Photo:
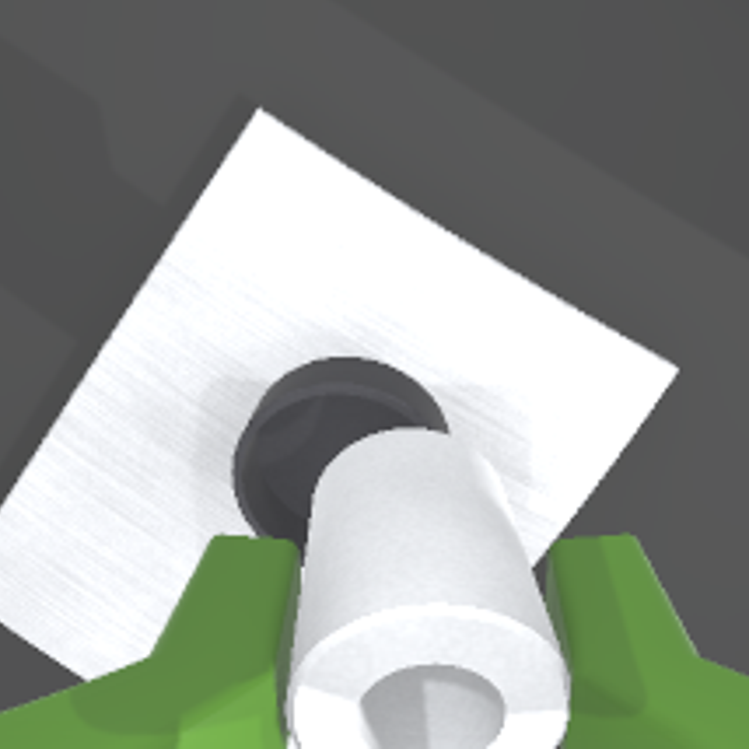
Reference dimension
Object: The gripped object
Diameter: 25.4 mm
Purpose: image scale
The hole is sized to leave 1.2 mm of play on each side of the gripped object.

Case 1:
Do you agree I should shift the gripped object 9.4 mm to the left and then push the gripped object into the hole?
Not yet. Tilt the gripped object's back end 3° to the left, pivoting on its leading end. Then make that move, and slide it straight in.

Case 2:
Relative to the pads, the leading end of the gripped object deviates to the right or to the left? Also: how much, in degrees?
Left, 3°

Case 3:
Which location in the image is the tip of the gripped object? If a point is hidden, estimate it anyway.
(409, 513)

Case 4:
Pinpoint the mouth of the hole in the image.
(341, 484)

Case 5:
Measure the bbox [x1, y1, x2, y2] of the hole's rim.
[242, 394, 443, 567]

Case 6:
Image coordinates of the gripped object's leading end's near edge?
(420, 428)

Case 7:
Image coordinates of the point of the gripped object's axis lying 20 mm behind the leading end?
(416, 586)

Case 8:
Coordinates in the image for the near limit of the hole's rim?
(351, 395)

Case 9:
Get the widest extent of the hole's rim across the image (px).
202 px

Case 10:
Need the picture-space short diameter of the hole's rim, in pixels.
172 px

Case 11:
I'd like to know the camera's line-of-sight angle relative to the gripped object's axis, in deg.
26°

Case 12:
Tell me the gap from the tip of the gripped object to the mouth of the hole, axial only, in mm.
6.3 mm

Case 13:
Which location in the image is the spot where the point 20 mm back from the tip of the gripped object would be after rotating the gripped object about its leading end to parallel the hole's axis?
(406, 587)

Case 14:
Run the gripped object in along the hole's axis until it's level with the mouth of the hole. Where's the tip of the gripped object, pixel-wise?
(410, 494)
